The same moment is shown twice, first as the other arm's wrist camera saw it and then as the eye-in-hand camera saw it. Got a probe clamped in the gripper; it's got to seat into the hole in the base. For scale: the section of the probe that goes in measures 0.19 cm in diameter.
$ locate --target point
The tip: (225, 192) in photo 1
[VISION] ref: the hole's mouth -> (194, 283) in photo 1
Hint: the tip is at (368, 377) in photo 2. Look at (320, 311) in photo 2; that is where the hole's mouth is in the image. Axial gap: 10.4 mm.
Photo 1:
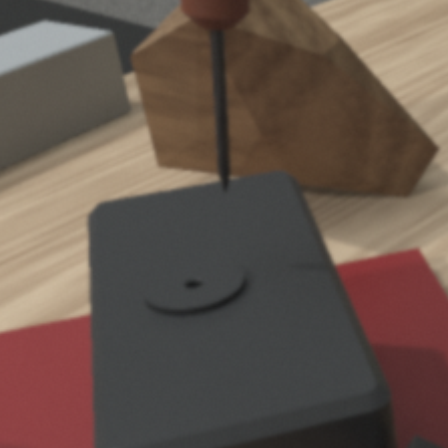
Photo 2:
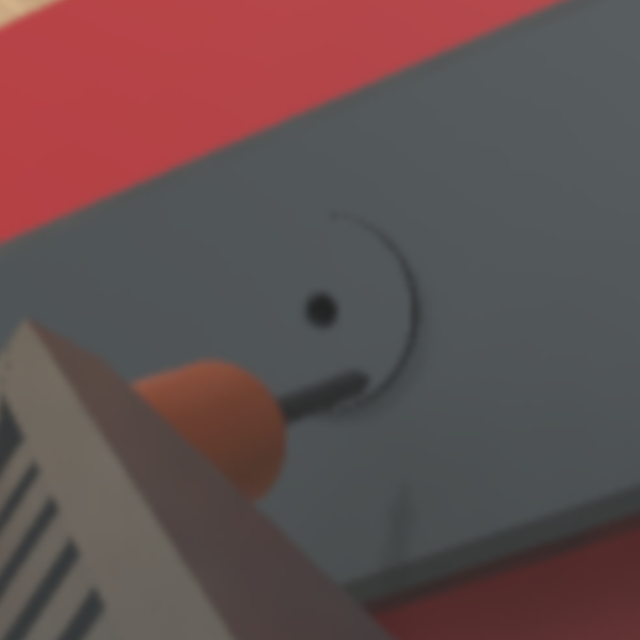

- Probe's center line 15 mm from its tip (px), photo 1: (220, 92)
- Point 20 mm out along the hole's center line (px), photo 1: (165, 155)
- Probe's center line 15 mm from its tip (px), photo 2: (287, 409)
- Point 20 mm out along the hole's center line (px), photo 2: (197, 309)
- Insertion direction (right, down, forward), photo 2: [0.49, 0.02, 0.87]
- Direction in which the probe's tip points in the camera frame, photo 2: [0.44, -0.10, 0.89]
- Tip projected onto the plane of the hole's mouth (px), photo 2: (426, 375)
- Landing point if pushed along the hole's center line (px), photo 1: (237, 254)
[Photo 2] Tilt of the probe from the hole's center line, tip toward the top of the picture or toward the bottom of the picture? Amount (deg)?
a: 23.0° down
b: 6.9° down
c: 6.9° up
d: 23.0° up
c
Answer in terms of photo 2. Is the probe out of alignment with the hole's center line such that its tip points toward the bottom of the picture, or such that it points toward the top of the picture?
Up
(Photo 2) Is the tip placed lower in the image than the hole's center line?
Yes
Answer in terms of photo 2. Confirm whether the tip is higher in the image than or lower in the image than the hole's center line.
Lower
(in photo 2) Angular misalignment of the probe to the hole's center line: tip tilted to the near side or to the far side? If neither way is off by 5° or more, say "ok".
ok
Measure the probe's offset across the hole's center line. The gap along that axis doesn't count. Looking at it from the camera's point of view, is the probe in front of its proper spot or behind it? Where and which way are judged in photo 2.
front
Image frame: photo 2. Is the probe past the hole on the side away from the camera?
No
